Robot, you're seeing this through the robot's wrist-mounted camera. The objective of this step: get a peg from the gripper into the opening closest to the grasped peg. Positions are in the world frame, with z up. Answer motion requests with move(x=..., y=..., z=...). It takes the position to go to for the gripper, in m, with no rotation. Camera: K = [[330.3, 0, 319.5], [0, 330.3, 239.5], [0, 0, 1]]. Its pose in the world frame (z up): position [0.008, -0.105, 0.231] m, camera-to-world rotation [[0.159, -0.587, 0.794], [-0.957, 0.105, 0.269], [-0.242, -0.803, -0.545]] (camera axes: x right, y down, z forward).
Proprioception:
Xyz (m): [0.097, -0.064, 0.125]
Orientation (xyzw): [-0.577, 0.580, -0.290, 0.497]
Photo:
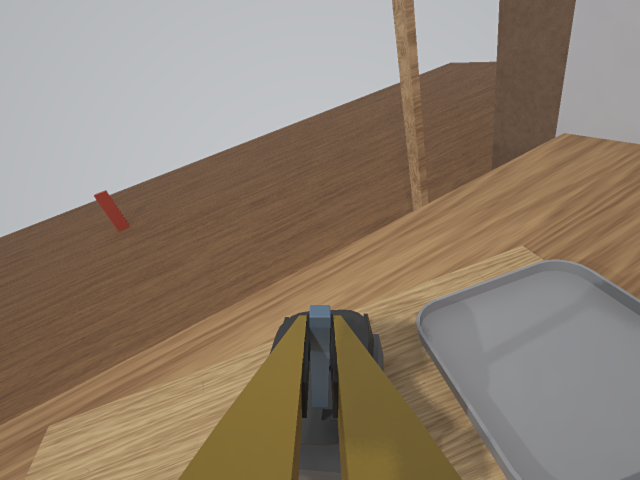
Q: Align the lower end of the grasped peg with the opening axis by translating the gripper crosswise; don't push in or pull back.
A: move(x=0.097, y=-0.066, z=0.125)
